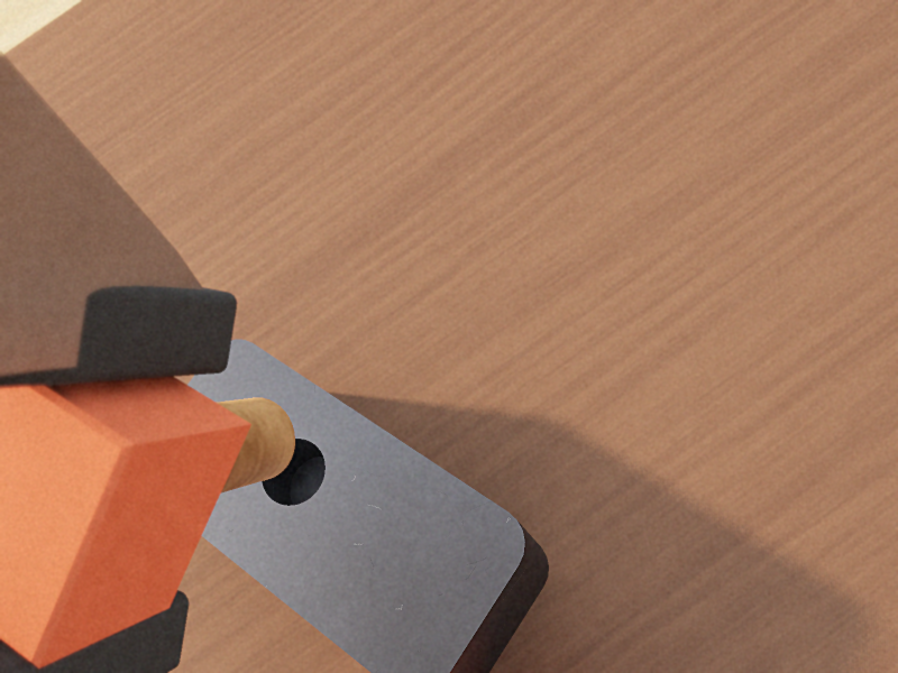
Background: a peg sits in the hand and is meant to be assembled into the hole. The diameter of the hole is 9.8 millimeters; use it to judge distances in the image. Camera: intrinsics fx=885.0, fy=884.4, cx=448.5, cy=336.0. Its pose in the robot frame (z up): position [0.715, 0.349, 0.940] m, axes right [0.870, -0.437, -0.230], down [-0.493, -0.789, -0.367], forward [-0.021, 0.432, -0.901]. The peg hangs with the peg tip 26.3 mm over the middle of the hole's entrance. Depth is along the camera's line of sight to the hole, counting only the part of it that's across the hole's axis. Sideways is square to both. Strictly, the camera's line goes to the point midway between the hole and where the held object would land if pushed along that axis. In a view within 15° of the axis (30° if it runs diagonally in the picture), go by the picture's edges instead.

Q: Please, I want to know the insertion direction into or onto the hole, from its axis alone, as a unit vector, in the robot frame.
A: [0.00, 0.00, -1.00]
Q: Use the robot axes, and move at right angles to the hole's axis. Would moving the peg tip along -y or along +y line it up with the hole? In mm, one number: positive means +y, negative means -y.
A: 5.5
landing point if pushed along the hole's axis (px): [337, 488]
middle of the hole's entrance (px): [293, 471]
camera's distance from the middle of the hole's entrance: 13.0 cm
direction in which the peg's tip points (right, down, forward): [0.32, 0.00, 0.95]
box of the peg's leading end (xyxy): [222, 397, 295, 479]
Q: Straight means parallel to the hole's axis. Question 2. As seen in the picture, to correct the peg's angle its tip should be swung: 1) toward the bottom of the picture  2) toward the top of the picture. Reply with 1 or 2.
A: 1
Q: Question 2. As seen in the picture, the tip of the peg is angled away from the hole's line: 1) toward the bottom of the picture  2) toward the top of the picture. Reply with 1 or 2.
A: 2
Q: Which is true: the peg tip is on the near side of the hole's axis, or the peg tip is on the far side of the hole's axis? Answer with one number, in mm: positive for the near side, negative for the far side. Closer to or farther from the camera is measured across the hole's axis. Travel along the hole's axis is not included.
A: 7.3
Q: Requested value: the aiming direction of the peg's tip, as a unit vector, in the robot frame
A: [0.26, 0.27, -0.93]
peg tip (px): [258, 438]
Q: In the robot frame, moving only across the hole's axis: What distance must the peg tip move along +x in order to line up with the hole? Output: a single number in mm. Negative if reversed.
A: -4.9
